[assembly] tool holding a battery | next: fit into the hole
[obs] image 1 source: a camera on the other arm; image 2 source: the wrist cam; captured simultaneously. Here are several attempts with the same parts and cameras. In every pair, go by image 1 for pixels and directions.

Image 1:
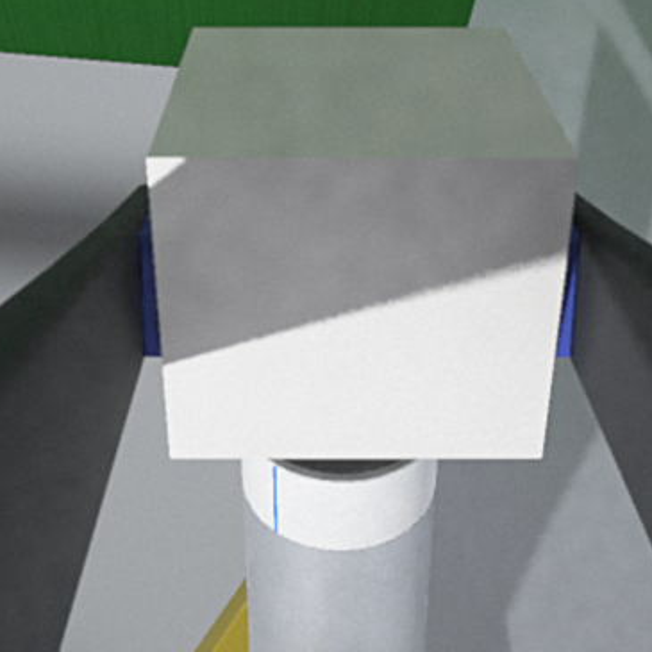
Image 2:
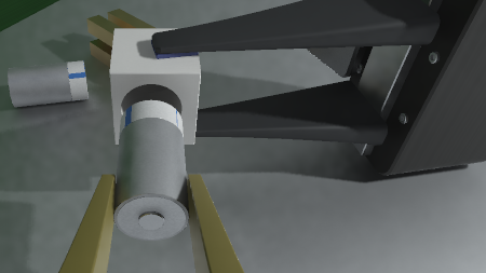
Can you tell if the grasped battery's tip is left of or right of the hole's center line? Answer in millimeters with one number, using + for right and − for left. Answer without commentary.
0.0

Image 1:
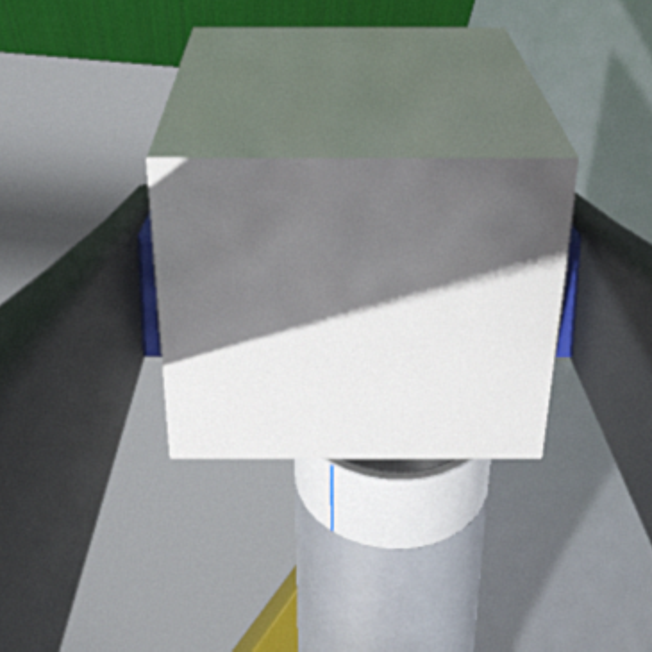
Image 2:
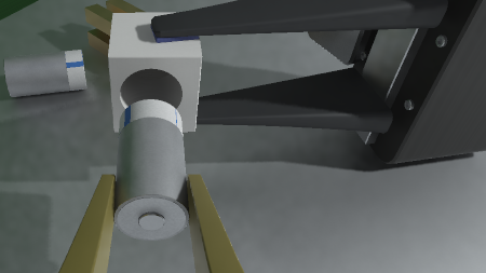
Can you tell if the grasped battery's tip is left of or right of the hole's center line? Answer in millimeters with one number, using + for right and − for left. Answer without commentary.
6.9

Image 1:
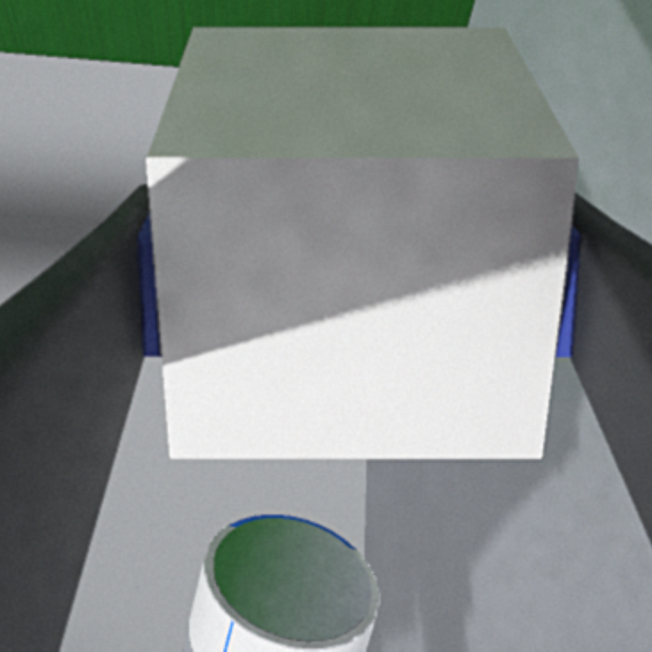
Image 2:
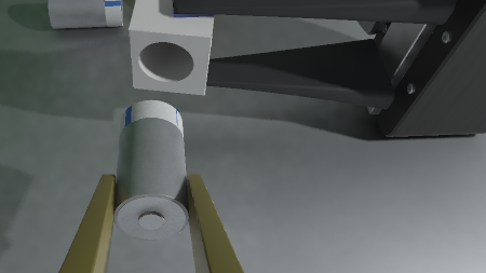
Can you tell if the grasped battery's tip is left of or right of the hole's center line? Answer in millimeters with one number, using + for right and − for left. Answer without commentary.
-6.4

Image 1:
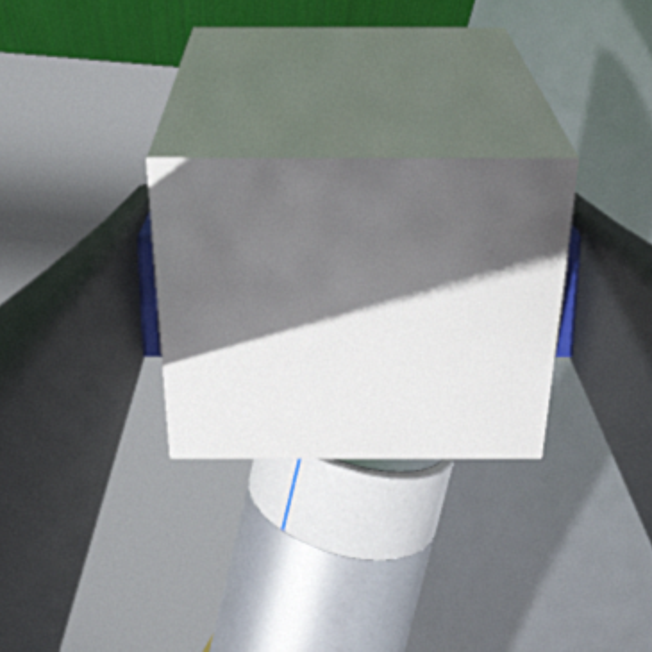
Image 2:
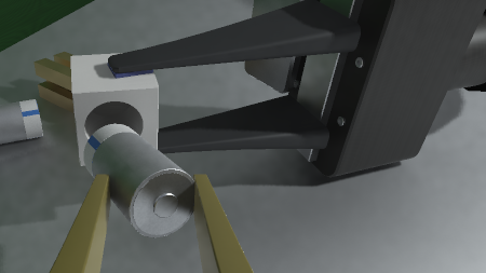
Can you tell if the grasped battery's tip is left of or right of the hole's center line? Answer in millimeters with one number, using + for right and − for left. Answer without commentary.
2.9
